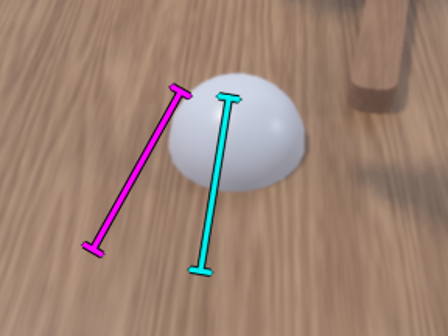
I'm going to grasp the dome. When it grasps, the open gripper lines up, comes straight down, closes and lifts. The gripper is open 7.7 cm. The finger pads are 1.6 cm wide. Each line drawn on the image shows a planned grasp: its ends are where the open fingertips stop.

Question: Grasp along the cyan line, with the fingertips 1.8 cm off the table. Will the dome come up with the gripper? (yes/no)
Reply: no
